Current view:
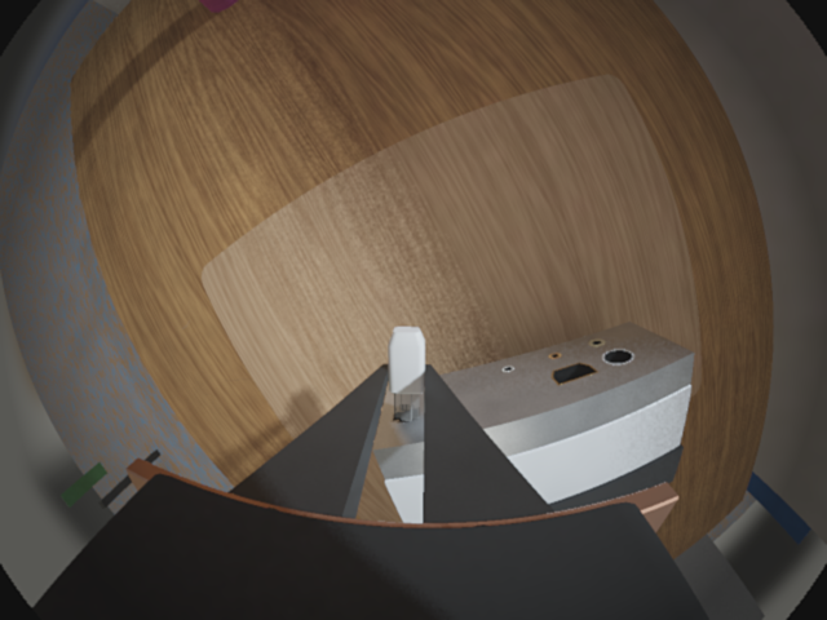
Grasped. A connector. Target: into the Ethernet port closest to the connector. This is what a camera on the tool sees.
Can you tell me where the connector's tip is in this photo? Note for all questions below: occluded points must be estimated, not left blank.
[407, 414]

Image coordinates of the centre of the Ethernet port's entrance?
[405, 414]

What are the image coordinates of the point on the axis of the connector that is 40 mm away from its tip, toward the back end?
[406, 336]

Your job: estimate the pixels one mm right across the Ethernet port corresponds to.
2.0

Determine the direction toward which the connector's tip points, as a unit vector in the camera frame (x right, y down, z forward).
[0.00, 0.98, 0.21]

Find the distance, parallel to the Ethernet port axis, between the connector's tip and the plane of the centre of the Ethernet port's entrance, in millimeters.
1.6 mm

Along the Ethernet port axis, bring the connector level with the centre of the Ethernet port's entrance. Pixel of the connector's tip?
[407, 417]

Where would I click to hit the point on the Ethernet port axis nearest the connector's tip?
[404, 412]

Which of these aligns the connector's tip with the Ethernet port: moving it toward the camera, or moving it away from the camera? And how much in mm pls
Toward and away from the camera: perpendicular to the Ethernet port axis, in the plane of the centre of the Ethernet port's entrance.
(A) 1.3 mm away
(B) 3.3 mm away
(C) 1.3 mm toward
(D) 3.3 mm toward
B

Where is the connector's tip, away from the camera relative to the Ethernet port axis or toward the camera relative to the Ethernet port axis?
toward

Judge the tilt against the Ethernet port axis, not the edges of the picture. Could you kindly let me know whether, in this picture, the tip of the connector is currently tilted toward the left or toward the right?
The tip is tilted toward the left.
